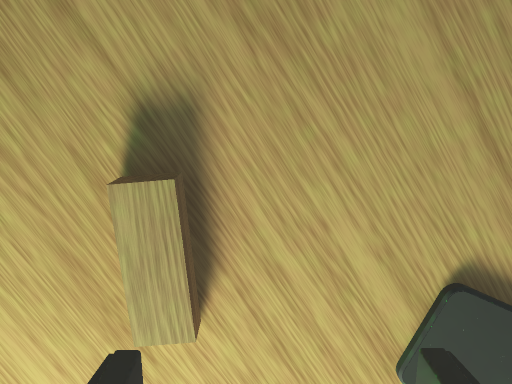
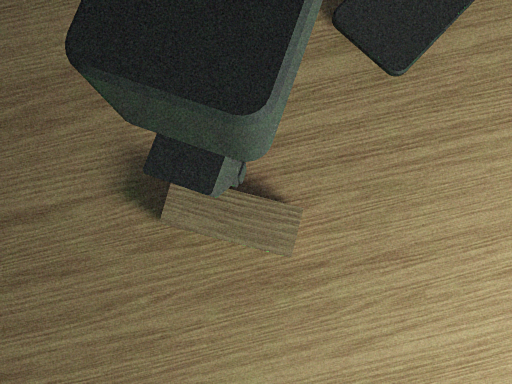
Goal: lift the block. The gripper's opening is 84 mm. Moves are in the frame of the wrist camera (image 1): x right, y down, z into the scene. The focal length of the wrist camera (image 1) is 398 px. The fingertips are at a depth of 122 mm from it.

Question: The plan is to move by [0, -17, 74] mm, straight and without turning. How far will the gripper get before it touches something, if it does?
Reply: All the way
